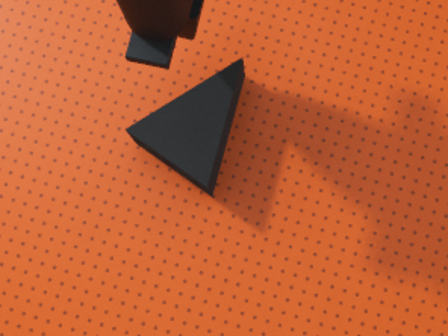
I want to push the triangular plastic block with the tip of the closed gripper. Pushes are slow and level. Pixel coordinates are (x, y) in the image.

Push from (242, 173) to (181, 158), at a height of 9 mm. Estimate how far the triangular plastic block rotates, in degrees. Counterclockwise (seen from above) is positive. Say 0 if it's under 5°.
-24
